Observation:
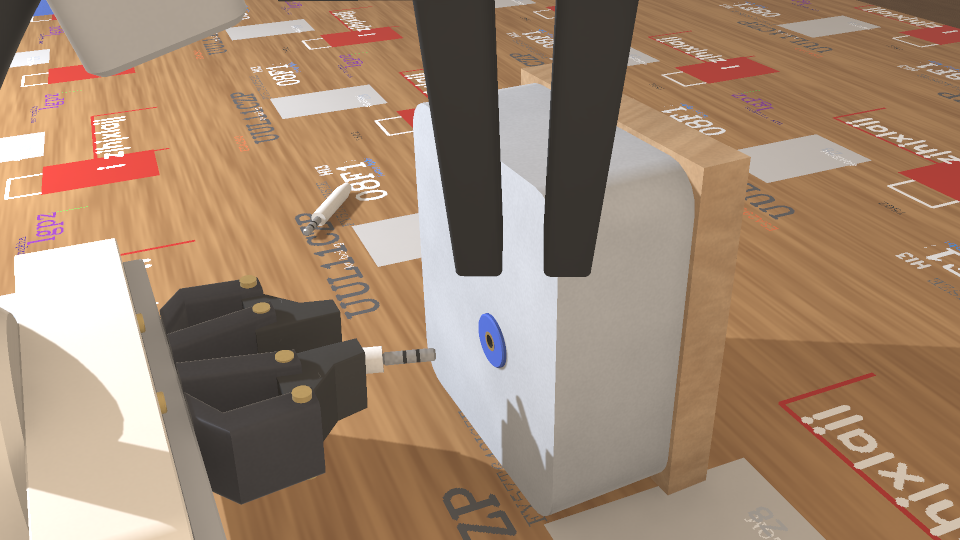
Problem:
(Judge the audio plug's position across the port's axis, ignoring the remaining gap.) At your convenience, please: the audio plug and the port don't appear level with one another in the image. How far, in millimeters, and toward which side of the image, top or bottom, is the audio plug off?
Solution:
Toward the top, 0.8 mm

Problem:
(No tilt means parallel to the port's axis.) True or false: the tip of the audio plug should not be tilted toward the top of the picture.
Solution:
False

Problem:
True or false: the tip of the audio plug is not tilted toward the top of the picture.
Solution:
True

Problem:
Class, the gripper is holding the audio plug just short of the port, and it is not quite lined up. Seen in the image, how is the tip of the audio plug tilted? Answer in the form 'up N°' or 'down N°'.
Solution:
down 11°

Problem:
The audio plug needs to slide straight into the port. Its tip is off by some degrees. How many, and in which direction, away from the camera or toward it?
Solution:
15 degrees, toward the camera.

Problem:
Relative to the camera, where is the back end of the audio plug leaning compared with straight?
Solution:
Away from the camera
